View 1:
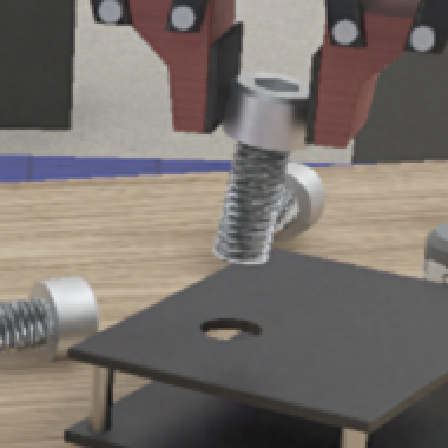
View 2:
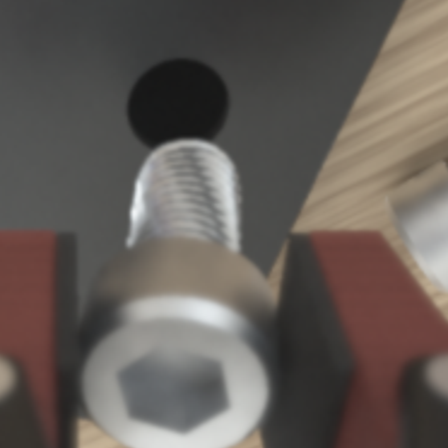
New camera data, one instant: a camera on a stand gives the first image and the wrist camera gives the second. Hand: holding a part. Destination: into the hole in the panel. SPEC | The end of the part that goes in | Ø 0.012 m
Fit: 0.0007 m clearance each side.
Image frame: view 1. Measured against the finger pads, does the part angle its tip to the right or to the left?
left

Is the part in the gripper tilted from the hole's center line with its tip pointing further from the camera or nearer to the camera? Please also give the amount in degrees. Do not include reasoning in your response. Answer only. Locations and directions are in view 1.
further, 2°

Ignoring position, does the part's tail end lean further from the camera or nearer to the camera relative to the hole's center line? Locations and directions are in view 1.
nearer

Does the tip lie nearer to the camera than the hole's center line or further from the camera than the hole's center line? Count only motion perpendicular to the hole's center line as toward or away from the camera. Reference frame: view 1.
further

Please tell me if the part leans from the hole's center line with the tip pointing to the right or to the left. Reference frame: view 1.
left

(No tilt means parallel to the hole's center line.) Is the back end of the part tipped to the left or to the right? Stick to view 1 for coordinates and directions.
right
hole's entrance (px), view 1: (231, 328)
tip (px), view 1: (239, 256)
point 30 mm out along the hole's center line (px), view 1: (241, 192)
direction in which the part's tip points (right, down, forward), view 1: [-0.13, 0.87, 0.48]
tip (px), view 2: (188, 183)
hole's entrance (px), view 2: (178, 108)
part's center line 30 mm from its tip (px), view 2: (177, 338)
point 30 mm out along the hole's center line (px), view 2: (204, 232)
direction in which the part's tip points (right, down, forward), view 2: [0.14, -0.61, 0.78]
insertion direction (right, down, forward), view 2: [0.00, -0.62, 0.79]
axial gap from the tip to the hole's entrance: 15.4 mm
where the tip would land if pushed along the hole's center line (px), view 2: (176, 125)
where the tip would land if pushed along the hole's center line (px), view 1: (234, 325)

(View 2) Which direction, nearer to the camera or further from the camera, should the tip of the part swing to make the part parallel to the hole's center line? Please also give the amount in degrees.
nearer, 2°

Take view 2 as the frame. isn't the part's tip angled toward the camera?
no
